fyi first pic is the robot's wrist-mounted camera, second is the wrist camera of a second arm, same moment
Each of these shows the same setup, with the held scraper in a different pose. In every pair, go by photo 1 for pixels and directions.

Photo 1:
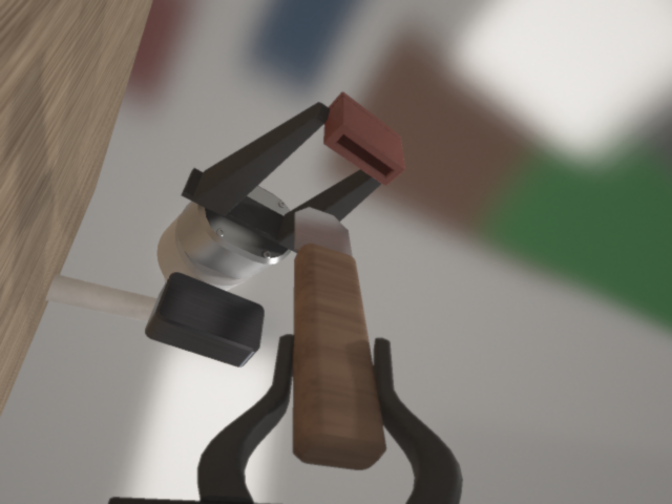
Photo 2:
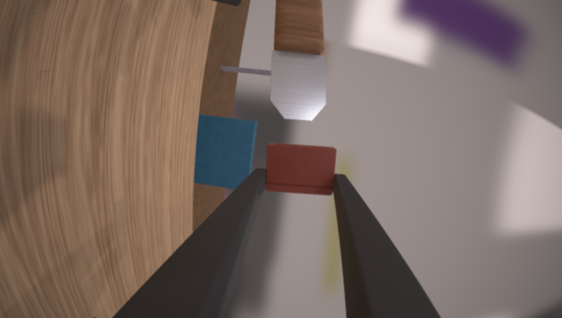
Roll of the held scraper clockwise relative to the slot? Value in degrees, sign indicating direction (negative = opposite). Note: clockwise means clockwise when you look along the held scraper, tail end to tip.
-13

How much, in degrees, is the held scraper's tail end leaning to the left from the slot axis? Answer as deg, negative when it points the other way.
-5

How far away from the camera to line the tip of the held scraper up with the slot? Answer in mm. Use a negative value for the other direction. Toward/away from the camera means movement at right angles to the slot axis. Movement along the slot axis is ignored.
-19.8

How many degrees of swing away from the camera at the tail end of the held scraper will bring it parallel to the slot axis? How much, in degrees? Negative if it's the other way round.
10

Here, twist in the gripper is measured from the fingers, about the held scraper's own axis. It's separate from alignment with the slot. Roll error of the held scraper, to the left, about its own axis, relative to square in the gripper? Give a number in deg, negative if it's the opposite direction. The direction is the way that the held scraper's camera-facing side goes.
-24

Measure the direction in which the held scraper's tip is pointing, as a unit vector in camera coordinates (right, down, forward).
[-0.07, -0.64, 0.76]

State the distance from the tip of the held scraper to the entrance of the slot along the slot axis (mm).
13.8 mm

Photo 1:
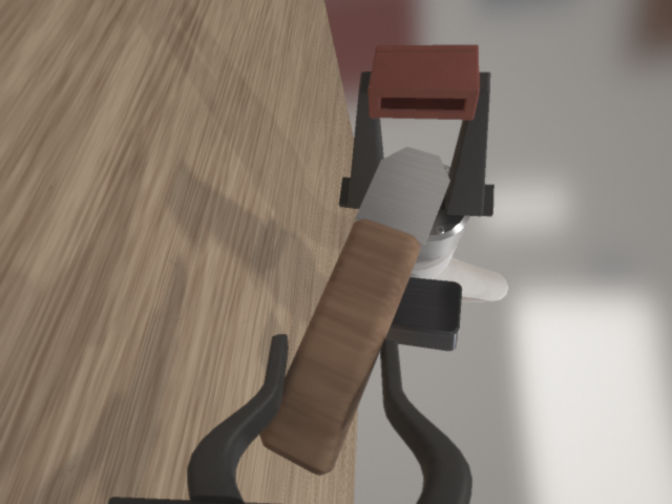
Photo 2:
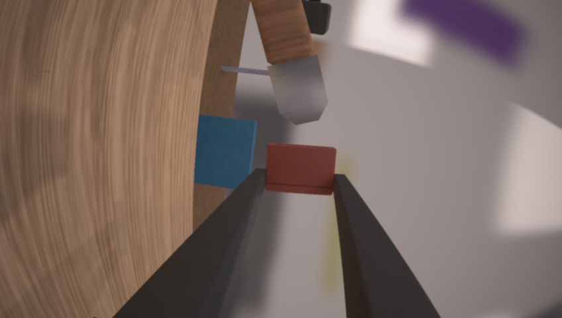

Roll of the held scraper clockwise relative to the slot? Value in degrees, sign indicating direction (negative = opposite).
1

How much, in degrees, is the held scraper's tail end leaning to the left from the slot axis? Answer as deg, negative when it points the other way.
16

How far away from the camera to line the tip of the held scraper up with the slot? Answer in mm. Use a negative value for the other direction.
-9.5

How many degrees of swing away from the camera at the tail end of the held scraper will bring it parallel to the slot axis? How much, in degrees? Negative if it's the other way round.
-13

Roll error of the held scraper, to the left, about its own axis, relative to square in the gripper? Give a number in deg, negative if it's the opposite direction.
10

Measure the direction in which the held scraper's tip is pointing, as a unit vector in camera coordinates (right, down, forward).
[0.40, -0.89, 0.22]

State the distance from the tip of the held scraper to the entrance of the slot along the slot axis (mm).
12.9 mm

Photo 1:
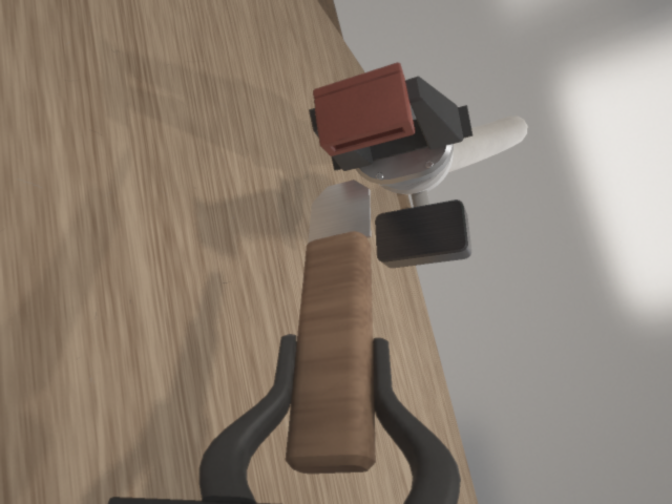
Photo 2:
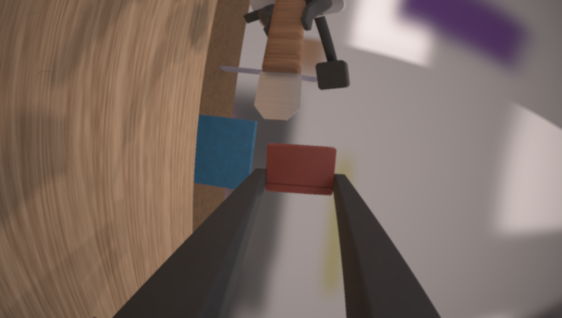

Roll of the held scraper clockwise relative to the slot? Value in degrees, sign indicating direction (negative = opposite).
-1

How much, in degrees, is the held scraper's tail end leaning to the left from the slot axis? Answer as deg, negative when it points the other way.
6

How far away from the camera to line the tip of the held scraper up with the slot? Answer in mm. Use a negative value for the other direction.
-8.4

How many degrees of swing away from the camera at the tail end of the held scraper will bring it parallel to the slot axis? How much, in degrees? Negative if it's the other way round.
28

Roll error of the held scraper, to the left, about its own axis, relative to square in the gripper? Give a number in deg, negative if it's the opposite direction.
23

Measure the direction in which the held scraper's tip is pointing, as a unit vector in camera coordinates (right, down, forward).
[0.03, -0.79, 0.61]

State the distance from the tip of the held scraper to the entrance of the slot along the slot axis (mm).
13.5 mm

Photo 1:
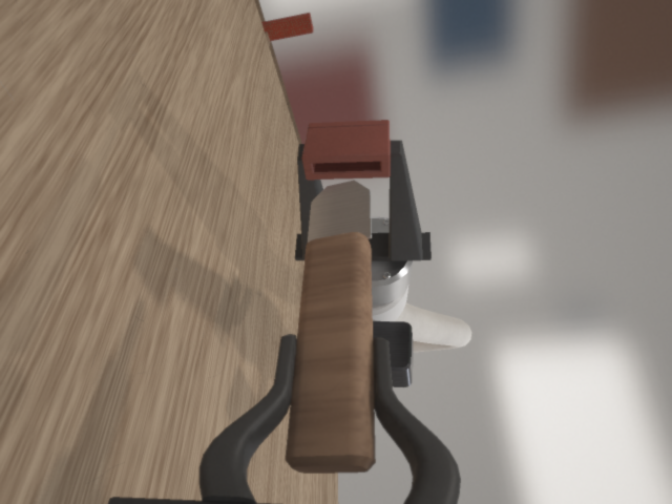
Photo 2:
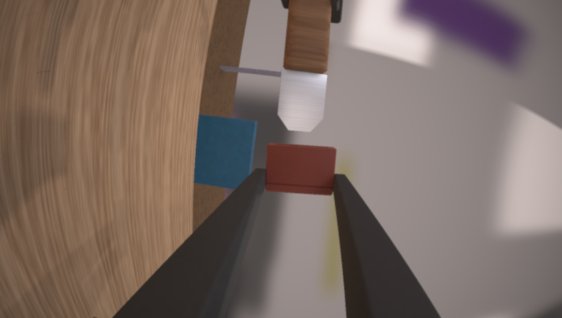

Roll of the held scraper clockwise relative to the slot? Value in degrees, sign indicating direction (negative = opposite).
-13

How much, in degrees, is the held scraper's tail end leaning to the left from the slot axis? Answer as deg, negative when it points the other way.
-2

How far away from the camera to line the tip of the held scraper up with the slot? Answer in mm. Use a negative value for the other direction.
-2.0

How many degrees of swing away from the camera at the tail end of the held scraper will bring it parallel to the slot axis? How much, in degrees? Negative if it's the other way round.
-1

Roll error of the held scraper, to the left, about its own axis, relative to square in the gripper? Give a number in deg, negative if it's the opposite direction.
19

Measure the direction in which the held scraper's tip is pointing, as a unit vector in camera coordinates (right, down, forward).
[0.03, -0.79, 0.61]

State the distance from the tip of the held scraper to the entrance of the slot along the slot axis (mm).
8.1 mm
